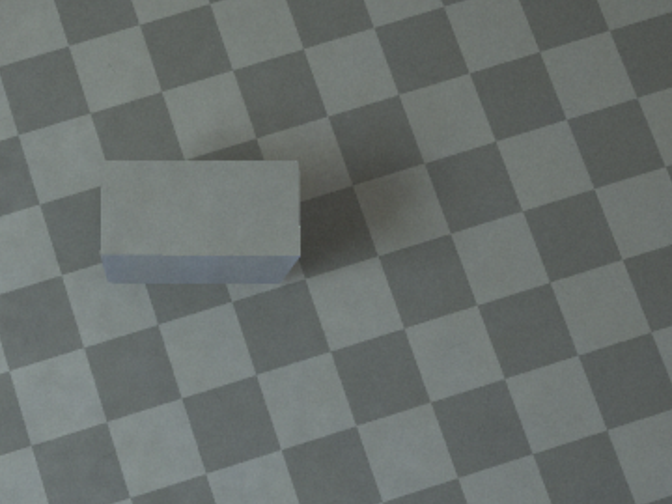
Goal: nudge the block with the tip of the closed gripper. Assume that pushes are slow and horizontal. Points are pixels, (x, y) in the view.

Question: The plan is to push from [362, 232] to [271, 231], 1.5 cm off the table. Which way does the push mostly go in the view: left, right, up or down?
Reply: left

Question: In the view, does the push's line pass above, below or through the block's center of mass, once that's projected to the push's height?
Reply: Through it

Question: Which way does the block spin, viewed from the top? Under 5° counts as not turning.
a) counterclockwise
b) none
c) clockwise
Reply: b
